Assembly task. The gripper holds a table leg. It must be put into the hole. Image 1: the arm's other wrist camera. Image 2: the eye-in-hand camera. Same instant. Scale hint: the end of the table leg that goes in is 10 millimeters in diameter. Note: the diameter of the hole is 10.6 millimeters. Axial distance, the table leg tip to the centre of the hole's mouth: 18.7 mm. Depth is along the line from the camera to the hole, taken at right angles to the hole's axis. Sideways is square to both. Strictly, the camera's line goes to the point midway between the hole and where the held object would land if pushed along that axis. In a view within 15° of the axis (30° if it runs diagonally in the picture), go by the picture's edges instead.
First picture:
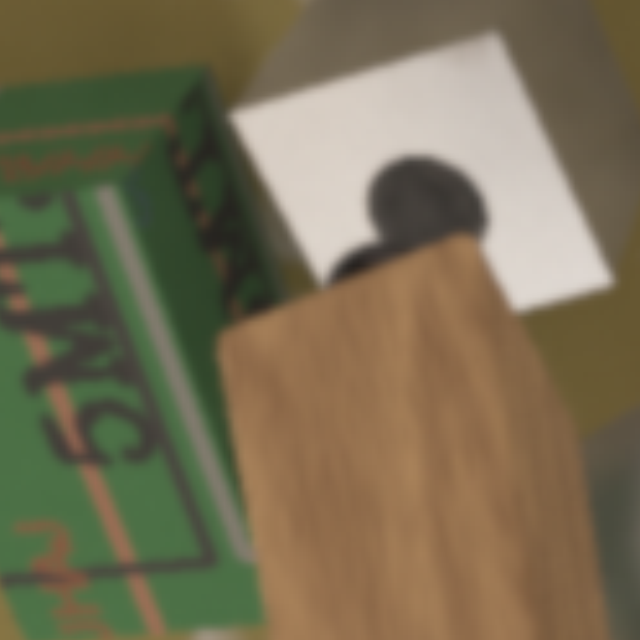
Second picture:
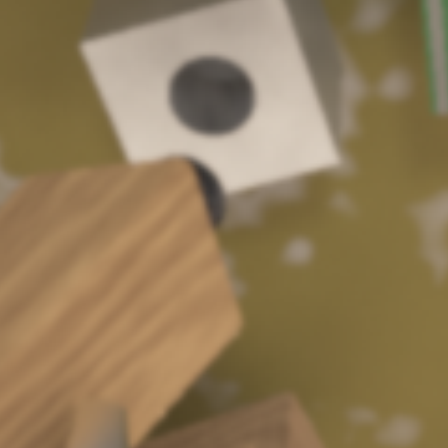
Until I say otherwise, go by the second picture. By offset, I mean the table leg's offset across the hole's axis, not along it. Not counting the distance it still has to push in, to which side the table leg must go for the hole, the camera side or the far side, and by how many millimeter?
To the camera side, 2.5 mm.
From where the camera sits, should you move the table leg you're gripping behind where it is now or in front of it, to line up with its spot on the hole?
In front
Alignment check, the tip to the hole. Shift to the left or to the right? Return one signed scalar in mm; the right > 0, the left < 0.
1.0
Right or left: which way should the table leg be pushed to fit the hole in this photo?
It should be pushed to the right.
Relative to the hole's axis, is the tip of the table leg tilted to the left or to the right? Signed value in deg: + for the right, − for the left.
18
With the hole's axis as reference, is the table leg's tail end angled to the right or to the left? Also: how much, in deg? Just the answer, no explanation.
left, 18 deg
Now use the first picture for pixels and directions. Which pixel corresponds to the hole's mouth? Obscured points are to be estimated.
[427, 212]
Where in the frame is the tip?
[387, 292]
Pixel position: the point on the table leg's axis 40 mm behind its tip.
[438, 595]
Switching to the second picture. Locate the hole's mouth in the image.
[212, 96]
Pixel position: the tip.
[187, 193]
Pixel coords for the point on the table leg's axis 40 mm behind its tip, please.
[20, 380]
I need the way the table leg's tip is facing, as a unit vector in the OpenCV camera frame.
[0.33, -0.54, 0.77]
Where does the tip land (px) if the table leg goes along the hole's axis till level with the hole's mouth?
[200, 114]
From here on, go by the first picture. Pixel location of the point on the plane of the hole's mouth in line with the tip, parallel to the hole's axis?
[439, 187]
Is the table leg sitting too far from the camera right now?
No
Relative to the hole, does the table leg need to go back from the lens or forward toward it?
Back from the lens, 2.7 mm.
